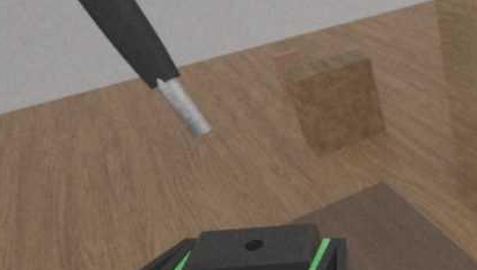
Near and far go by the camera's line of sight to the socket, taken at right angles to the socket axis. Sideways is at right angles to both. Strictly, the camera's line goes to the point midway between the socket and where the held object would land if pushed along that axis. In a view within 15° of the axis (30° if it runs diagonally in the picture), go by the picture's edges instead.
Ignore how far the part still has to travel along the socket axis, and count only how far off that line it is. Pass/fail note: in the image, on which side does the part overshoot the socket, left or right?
Left
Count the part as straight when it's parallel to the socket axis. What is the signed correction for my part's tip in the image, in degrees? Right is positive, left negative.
-15°
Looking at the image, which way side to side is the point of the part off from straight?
Right
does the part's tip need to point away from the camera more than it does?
yes
